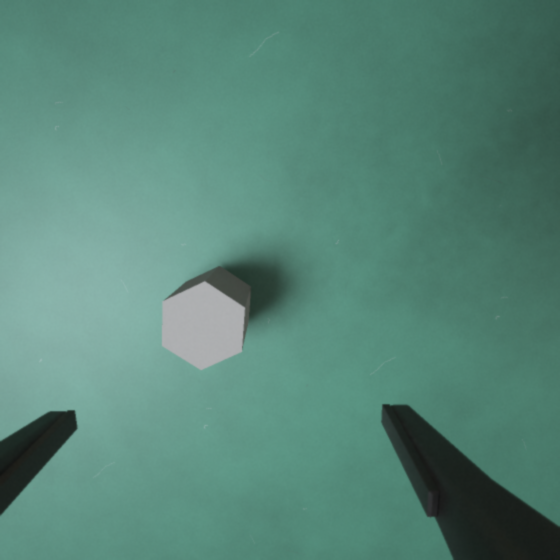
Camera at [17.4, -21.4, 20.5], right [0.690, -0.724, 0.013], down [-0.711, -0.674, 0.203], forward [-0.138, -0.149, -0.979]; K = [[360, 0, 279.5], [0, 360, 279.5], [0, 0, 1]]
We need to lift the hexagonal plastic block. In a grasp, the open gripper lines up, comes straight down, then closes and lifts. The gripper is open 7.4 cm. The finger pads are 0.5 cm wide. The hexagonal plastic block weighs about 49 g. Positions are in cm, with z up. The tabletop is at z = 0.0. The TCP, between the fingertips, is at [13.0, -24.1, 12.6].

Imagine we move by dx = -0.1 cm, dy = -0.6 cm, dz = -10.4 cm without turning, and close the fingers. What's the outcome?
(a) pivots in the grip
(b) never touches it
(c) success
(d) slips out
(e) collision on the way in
e

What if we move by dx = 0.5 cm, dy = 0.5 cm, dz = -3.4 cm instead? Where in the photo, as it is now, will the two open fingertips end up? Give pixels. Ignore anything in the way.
[128, 339] and [350, 336]
